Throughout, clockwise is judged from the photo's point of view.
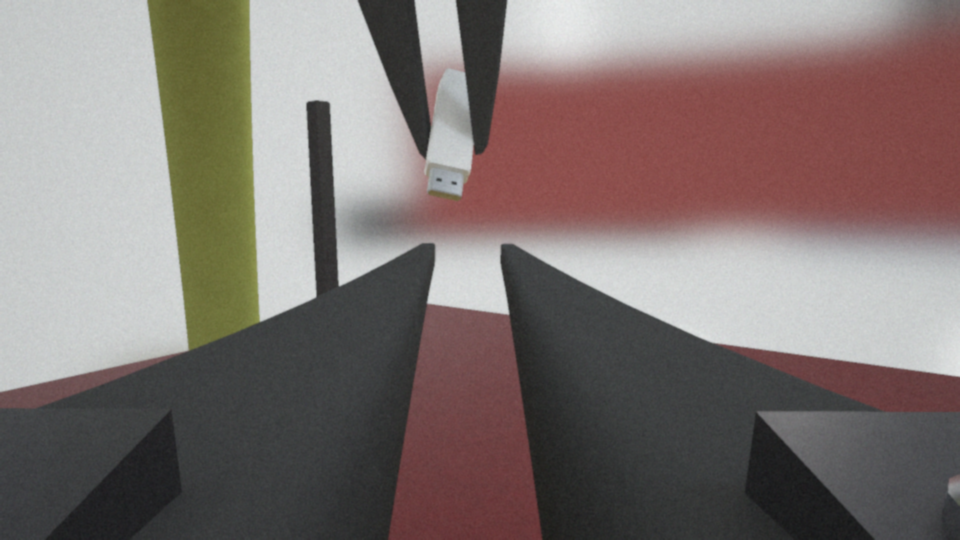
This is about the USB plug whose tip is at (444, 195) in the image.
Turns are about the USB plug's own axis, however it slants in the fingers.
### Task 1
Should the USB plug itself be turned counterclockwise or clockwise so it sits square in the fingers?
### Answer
counterclockwise
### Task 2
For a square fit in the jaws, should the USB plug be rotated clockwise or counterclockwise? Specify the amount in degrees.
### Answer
25.5 degrees counterclockwise
